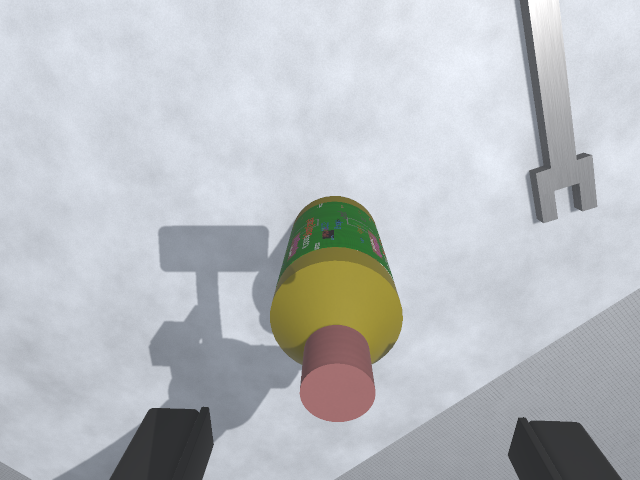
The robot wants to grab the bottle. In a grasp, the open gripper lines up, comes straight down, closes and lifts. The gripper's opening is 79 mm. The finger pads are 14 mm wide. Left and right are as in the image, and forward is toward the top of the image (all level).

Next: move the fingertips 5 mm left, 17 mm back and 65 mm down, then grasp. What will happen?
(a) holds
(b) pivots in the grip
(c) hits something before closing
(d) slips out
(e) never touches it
a

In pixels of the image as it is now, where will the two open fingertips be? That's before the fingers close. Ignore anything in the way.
(247, 331) and (426, 336)

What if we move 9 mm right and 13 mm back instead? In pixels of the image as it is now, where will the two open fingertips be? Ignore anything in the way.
(247, 459) and (534, 470)

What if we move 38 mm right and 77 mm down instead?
(344, 286) and (521, 290)

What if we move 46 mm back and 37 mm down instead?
(251, 433) and (448, 440)

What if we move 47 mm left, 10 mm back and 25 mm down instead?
(99, 382) and (330, 389)

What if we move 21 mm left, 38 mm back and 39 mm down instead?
(198, 412) and (395, 419)

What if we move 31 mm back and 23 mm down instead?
(240, 437) and (465, 445)

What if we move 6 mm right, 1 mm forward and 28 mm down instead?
(255, 354) and (494, 362)
